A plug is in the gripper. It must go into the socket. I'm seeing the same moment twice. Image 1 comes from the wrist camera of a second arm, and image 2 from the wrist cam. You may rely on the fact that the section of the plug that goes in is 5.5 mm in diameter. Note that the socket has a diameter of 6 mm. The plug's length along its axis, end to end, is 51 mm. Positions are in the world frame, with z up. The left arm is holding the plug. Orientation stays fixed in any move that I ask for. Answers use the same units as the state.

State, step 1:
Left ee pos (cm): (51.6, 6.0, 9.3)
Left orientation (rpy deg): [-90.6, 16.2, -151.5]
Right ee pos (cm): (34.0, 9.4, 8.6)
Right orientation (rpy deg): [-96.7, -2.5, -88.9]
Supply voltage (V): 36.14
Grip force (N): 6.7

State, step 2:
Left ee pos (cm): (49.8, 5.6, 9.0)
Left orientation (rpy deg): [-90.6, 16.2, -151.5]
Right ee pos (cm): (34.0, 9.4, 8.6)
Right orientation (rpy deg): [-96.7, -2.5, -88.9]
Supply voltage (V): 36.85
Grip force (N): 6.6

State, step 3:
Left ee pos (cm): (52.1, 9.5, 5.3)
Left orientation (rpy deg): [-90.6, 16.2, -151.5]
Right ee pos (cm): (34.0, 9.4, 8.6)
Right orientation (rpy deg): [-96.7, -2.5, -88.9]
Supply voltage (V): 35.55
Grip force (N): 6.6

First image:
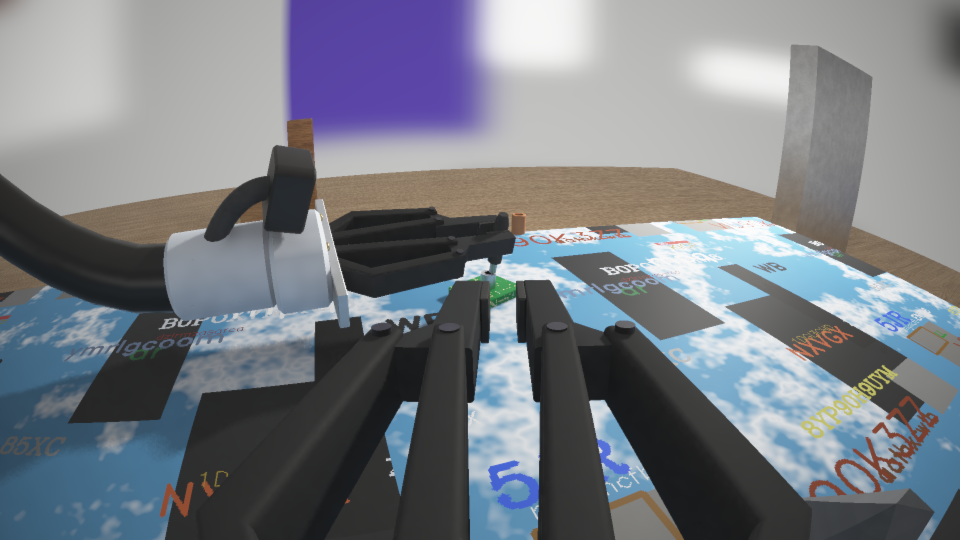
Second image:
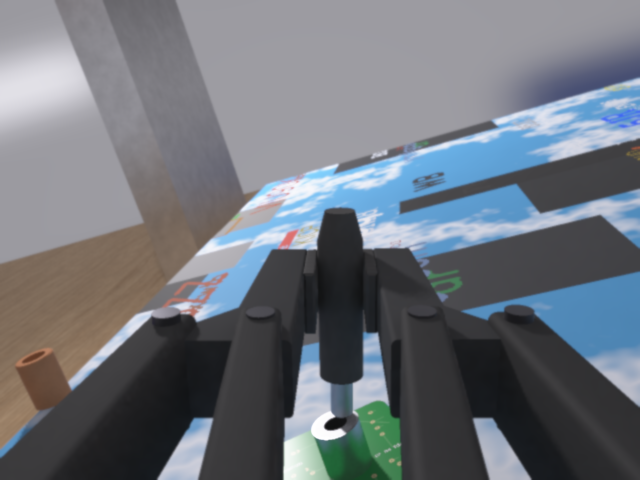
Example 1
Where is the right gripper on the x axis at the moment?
34.0
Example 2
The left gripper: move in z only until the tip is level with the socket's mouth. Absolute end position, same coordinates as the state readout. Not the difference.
(52.1, 9.5, 5.2)
